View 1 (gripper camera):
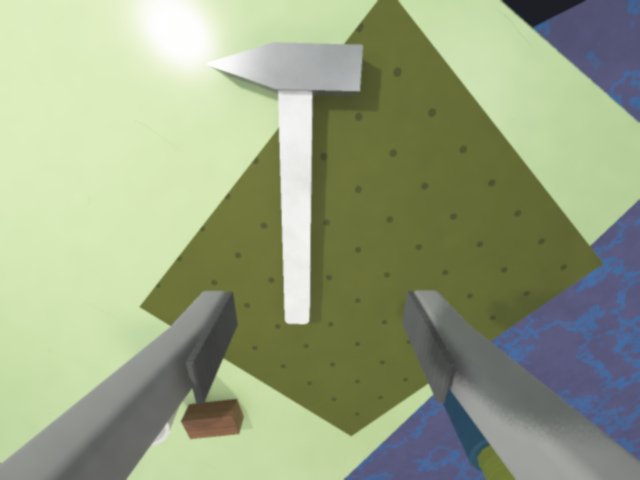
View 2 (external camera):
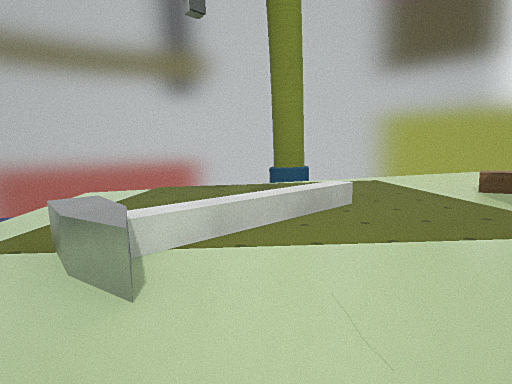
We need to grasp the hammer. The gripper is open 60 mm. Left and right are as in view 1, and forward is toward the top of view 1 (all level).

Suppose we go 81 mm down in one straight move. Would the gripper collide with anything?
No.
